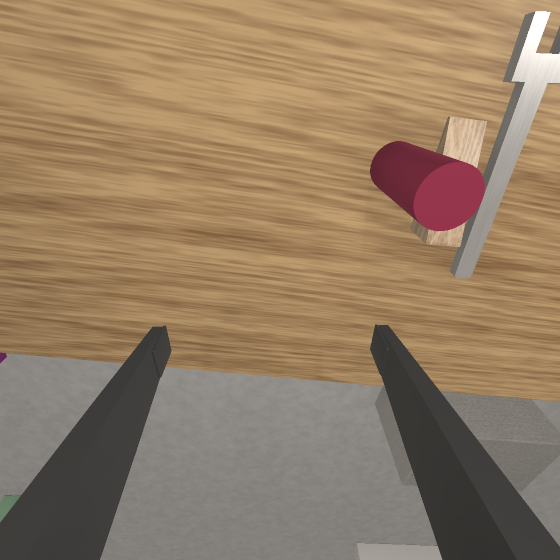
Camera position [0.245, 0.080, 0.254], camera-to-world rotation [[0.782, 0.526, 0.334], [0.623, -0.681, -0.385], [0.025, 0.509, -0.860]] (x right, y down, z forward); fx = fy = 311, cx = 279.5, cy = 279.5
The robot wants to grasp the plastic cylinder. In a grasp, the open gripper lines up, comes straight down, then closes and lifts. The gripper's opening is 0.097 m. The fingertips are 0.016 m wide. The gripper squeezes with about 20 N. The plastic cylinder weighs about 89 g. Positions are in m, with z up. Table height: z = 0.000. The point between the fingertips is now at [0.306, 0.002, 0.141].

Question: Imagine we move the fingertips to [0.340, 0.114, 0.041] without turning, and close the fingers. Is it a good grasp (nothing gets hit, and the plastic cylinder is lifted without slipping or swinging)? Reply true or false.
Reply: true

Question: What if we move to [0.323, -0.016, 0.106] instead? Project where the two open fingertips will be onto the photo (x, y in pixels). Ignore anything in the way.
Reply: [195, 331] and [353, 330]

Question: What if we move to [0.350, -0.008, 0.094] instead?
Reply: [242, 331] and [387, 330]

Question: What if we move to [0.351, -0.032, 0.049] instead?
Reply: [230, 314] and [348, 313]

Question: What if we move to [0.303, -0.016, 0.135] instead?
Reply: [150, 351] and [340, 349]
